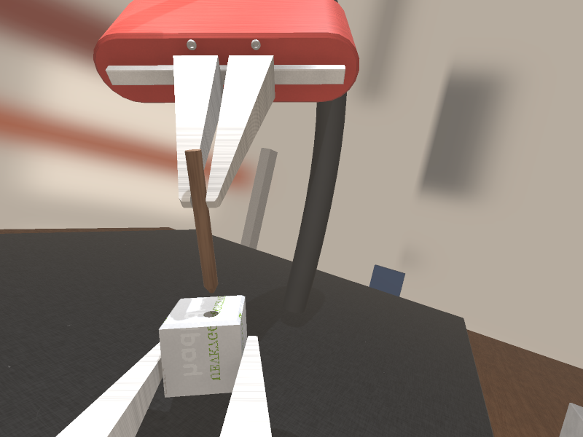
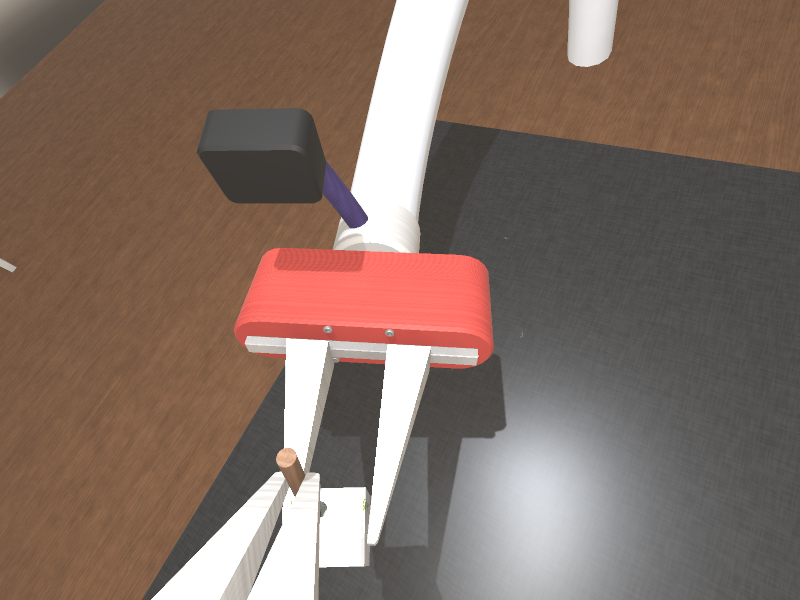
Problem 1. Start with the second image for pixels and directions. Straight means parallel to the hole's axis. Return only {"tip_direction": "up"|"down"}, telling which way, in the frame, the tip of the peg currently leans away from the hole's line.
{"tip_direction": "down"}

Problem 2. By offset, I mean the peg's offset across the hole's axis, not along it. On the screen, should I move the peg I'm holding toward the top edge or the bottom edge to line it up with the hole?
top
